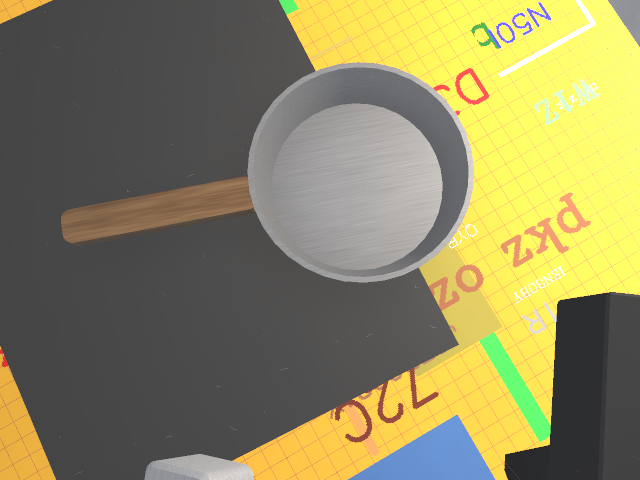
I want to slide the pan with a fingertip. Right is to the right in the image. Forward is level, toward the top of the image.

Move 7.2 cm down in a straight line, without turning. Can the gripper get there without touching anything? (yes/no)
yes
